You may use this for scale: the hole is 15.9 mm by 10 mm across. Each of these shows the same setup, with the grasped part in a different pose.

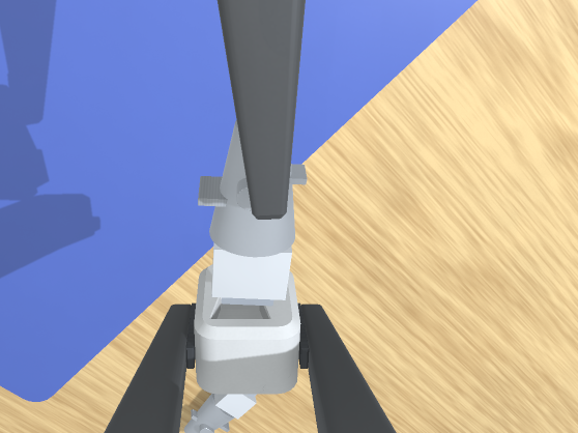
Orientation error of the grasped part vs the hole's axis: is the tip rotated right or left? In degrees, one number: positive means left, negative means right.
+3
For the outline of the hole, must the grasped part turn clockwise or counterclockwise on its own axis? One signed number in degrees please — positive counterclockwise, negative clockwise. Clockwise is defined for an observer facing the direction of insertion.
0
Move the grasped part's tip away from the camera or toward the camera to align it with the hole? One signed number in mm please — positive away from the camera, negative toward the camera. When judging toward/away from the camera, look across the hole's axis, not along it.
+2.7
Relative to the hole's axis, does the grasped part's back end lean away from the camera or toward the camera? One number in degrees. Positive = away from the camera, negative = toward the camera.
-8
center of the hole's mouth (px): [240, 305]
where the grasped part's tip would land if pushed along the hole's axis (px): [246, 312]

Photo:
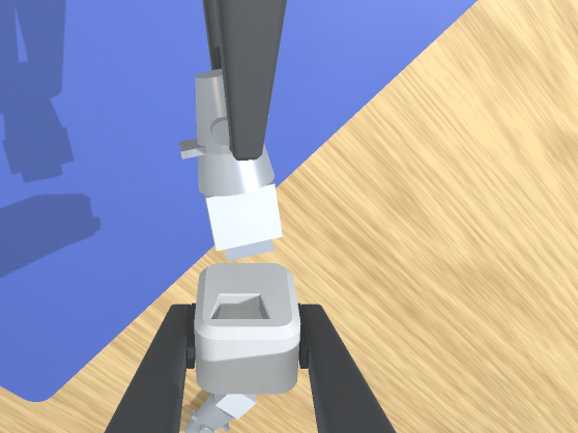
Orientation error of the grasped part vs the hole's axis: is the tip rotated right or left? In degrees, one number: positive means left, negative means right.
-9
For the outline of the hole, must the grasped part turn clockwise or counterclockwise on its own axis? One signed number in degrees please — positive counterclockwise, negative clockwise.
-9
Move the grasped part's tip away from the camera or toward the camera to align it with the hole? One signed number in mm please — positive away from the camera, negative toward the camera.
-12.2
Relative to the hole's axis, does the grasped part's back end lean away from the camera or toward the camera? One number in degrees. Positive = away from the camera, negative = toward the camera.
+4
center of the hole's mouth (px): [240, 305]
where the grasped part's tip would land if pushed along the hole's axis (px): [248, 279]

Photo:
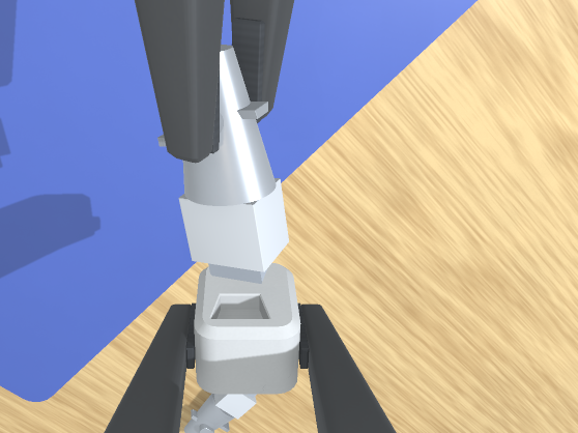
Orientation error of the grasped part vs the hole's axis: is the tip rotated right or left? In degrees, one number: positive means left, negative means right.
-9
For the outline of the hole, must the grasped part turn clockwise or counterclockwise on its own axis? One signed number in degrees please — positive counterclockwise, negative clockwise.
+28
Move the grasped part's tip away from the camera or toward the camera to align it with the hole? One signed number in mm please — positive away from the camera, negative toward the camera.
+16.2
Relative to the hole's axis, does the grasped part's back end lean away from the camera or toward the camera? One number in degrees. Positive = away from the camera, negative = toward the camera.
+4
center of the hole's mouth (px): [240, 305]
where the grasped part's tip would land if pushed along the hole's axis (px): [243, 347]

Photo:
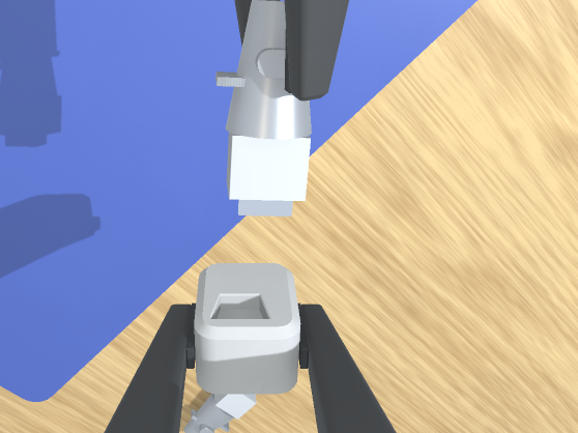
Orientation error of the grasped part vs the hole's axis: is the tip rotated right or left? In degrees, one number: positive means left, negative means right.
+3
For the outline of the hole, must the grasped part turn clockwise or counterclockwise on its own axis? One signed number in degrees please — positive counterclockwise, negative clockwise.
-4
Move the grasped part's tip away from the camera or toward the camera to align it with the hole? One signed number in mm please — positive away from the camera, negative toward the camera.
-1.8
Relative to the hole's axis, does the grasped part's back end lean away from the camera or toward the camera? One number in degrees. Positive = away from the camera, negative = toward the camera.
+8
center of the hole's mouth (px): [240, 305]
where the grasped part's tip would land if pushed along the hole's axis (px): [261, 302]

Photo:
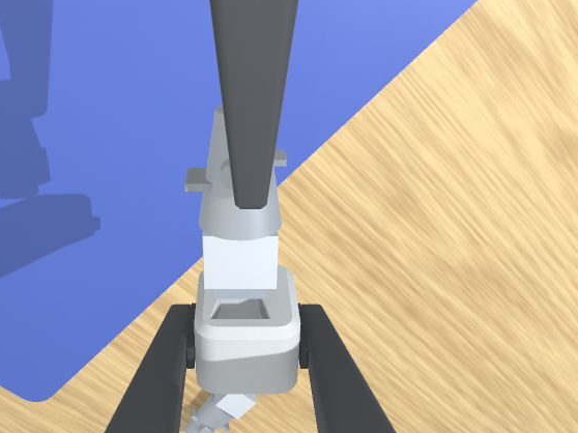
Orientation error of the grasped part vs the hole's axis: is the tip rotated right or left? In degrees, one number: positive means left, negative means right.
0
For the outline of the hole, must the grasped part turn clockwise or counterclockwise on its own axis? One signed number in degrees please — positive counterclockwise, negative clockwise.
0
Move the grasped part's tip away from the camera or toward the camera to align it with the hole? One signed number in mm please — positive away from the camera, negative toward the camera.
0.0
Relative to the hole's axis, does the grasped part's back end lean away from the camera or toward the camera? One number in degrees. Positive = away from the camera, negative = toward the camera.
0
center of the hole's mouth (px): [240, 305]
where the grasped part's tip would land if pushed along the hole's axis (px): [240, 305]

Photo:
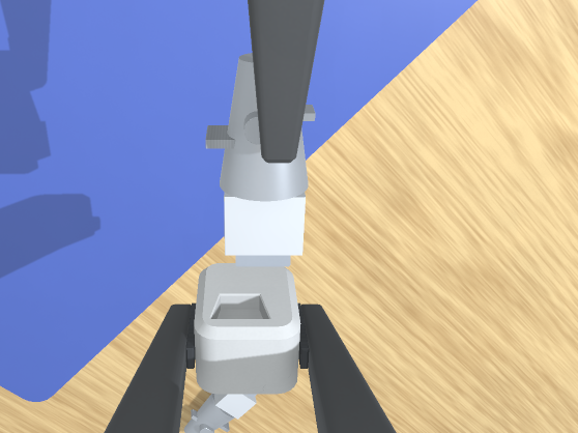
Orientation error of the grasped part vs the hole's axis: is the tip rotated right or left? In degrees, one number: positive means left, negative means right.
0
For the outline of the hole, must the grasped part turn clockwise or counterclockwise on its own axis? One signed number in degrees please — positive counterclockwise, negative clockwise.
0
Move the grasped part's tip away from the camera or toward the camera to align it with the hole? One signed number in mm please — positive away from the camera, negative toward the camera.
+4.4
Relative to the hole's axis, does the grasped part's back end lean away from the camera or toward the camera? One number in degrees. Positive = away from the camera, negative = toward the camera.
0
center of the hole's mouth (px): [240, 305]
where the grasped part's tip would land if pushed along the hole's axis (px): [261, 316]

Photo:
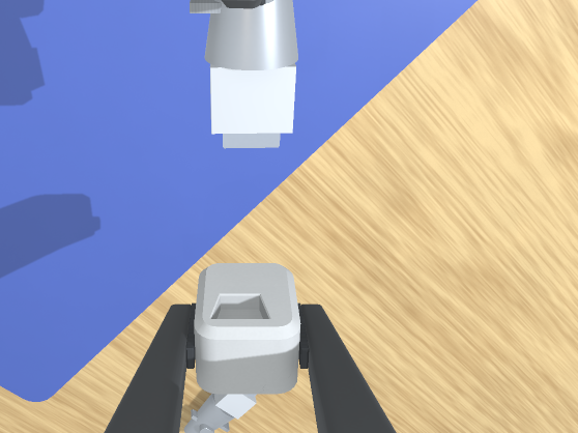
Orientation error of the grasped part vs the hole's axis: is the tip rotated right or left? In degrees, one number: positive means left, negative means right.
0
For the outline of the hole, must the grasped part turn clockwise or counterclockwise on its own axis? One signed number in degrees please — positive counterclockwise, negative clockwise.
-2
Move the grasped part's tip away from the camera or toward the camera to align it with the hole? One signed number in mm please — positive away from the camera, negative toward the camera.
-2.3
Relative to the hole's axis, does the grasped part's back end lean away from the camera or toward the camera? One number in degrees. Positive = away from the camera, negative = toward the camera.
-4
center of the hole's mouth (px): [240, 305]
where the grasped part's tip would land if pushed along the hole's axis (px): [248, 300]

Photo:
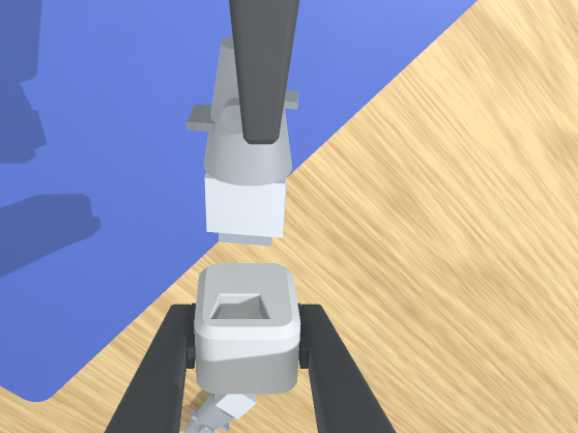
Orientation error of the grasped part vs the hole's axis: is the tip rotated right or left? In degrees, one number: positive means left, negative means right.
0
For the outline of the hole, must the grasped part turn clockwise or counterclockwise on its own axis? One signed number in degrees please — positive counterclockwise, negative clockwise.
+7
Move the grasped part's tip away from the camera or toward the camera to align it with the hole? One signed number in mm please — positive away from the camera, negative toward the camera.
-0.1
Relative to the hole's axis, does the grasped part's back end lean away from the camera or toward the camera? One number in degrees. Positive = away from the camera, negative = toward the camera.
-7
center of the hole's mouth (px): [240, 305]
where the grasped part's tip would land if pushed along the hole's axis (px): [246, 305]
